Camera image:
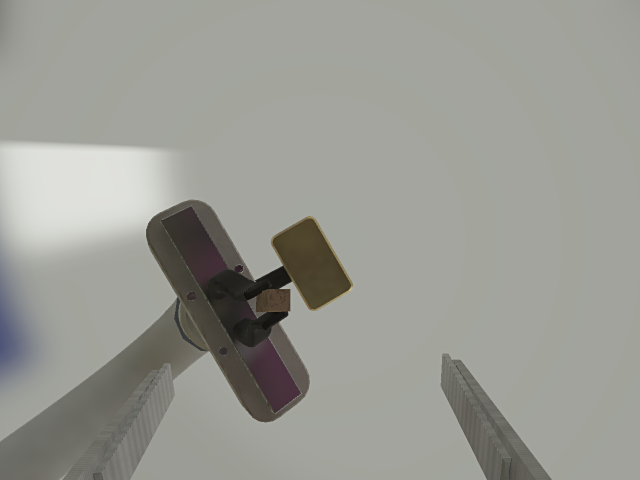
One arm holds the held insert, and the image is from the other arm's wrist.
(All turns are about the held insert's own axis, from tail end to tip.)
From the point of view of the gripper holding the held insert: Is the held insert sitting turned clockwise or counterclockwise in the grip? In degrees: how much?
counterclockwise, 32°
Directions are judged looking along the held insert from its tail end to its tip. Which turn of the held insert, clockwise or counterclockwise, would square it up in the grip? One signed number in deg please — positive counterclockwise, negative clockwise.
-32
